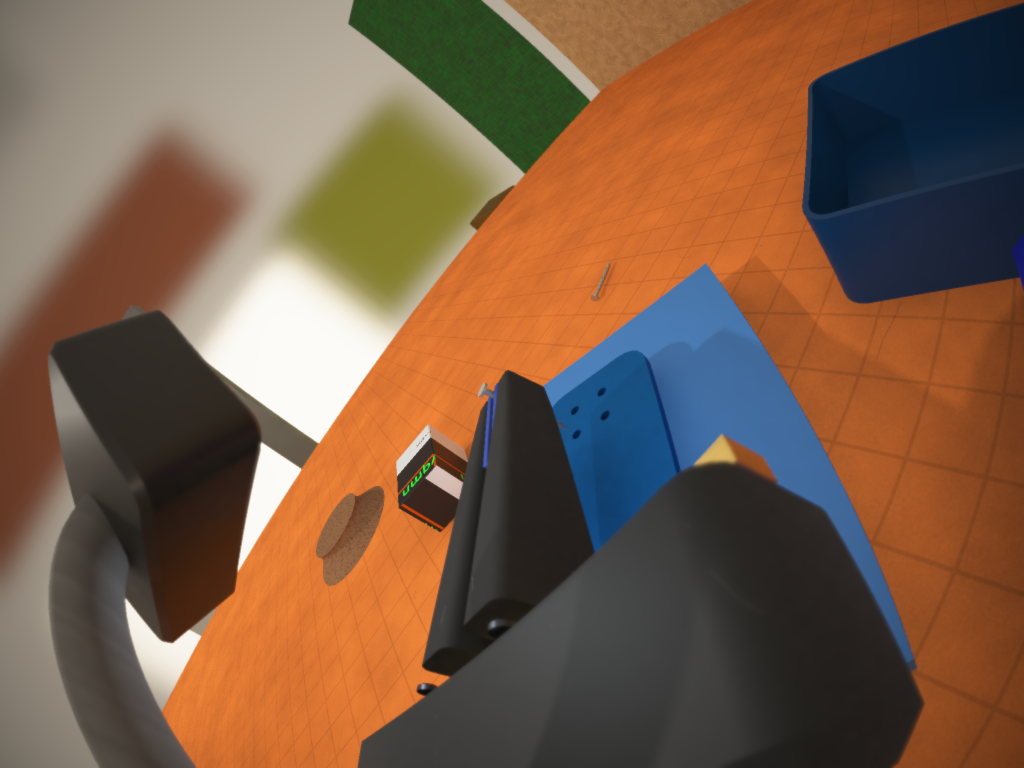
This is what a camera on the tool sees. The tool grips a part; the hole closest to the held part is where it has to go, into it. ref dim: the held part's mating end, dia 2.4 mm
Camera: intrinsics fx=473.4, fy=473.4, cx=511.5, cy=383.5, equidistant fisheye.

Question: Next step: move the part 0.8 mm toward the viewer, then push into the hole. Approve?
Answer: Not yet. That move goes the wrong way. Tilt the part's tail end 13° toward the top of the picture and 8° toward the viewer, pivoting on its tip. Move the part 0.8 mm away from the viewer. Then guide it straight in.
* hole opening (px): (576, 434)
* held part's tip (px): (568, 429)
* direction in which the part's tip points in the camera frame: [0.88, 0.41, 0.25]
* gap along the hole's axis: 4.6 mm
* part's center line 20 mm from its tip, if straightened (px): (529, 397)
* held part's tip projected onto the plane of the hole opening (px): (576, 435)
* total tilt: 16°
